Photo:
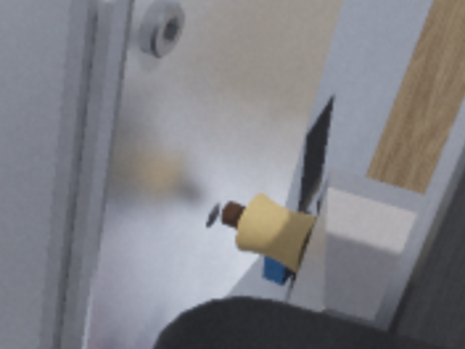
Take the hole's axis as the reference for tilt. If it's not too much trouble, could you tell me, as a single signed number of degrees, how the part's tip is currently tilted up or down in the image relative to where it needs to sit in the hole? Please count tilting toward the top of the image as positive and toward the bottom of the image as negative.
-3°
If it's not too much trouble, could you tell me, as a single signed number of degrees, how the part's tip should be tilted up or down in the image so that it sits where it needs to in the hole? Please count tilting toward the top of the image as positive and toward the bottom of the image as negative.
+3°
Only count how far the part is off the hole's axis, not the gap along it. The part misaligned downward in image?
No
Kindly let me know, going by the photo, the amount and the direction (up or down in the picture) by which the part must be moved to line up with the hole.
Down, 1 mm
